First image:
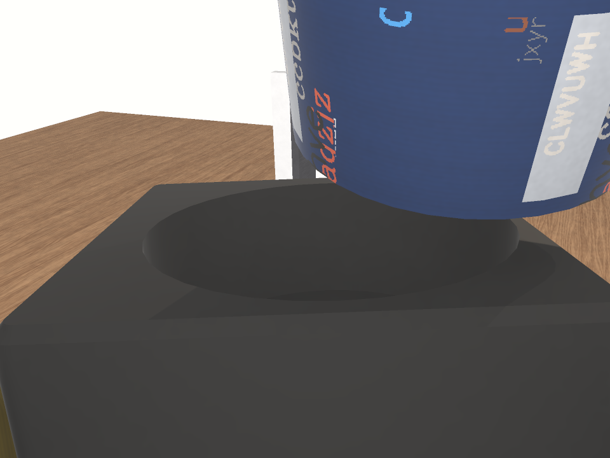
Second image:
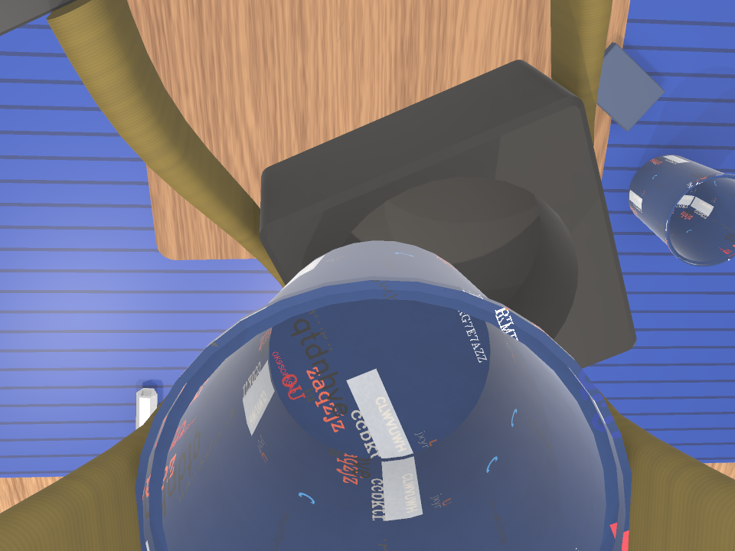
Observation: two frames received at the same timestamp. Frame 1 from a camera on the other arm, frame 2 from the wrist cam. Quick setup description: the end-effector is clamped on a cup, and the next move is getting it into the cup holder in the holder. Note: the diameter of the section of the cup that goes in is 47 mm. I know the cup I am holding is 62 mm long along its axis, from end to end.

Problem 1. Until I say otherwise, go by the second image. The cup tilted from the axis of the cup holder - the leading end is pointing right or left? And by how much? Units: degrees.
right, 1°
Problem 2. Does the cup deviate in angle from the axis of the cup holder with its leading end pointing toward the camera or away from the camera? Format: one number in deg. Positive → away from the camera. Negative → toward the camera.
21
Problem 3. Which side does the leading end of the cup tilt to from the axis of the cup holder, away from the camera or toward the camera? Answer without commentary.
away
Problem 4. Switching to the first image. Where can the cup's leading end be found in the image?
(454, 121)
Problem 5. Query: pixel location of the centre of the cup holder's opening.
(328, 223)
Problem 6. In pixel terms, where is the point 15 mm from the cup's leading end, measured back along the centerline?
(469, 15)
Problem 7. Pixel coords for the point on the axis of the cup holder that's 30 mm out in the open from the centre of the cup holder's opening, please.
(322, 29)
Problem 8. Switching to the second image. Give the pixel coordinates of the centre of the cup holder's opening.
(453, 297)
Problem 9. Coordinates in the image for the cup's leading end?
(379, 354)
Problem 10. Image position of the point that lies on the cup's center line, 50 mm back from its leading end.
(382, 472)
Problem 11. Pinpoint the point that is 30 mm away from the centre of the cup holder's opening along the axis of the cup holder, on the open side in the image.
(490, 381)
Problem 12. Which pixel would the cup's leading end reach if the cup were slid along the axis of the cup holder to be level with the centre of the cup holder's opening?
(369, 310)
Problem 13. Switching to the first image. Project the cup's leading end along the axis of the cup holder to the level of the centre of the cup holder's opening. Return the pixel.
(450, 229)
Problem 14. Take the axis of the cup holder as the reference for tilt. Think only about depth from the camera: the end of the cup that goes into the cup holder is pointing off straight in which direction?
Away from the camera
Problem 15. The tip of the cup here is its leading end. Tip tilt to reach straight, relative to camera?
20° toward the camera.
